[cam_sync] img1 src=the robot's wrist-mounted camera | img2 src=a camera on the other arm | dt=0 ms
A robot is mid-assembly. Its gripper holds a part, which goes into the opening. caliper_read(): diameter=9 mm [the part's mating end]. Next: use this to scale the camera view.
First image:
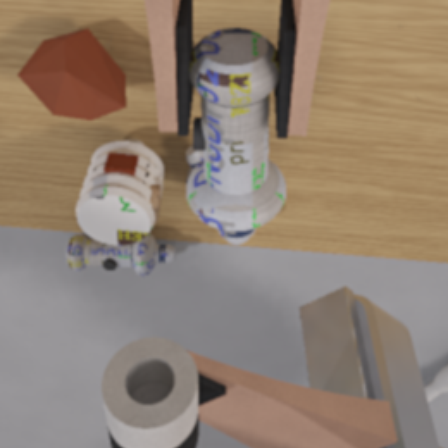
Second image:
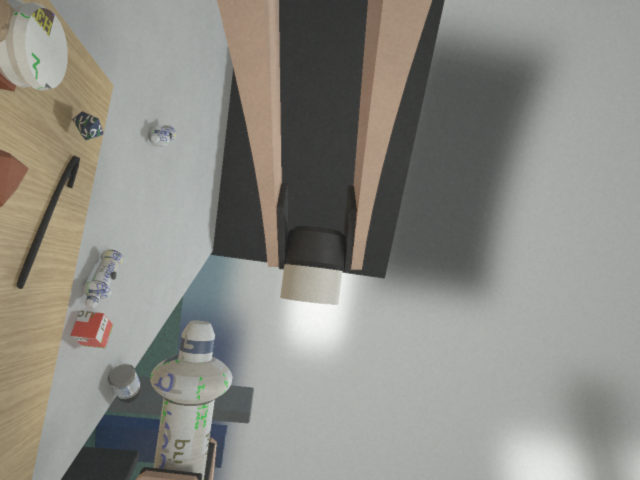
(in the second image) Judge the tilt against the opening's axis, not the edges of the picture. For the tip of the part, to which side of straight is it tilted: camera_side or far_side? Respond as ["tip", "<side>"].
["tip", "camera_side"]
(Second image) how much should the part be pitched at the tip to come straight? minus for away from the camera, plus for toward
-2°
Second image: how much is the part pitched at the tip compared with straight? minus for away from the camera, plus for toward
+2°
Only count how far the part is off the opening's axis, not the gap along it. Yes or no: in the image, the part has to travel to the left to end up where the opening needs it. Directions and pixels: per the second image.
No
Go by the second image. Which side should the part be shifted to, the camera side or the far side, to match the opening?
The far side, 16 mm.
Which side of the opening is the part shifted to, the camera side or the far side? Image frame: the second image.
The camera side, 16 mm.
